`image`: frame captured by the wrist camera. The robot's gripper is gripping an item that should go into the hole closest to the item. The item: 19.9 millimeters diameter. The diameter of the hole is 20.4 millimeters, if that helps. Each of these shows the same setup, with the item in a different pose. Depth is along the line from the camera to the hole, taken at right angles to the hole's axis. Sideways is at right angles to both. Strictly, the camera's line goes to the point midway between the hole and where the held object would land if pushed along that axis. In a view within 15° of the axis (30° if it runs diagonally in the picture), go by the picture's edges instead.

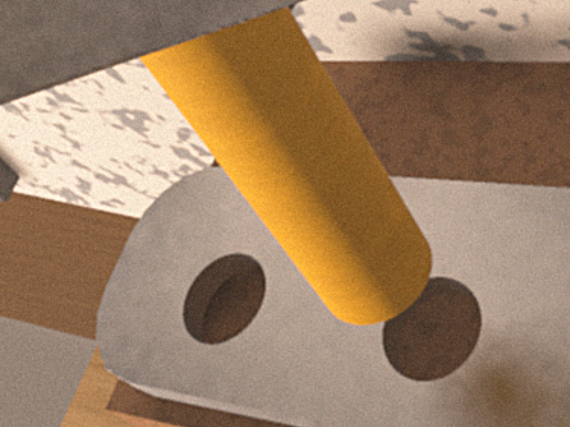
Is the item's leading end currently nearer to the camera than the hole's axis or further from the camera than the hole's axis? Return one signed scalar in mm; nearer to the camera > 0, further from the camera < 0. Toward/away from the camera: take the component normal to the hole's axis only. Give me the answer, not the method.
2.5
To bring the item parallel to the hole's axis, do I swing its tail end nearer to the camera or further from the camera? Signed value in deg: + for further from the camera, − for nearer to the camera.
-5
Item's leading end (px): (377, 272)
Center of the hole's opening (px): (431, 327)

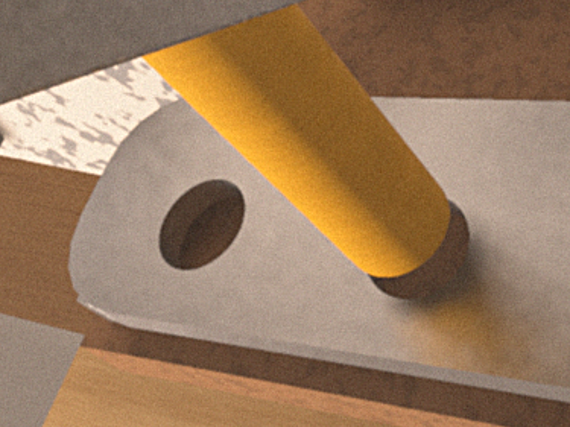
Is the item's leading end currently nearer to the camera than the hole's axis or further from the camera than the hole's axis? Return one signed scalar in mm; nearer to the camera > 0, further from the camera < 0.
0.0
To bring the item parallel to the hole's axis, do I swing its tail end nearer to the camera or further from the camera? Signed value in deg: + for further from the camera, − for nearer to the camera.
0
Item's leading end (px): (396, 223)
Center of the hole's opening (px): (416, 245)
